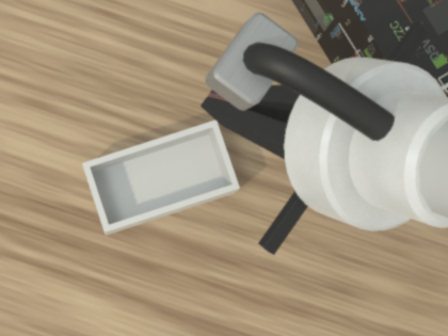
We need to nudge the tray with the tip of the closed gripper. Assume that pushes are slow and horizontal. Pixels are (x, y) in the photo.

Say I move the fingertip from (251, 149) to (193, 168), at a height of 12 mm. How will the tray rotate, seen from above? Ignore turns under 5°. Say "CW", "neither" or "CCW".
neither
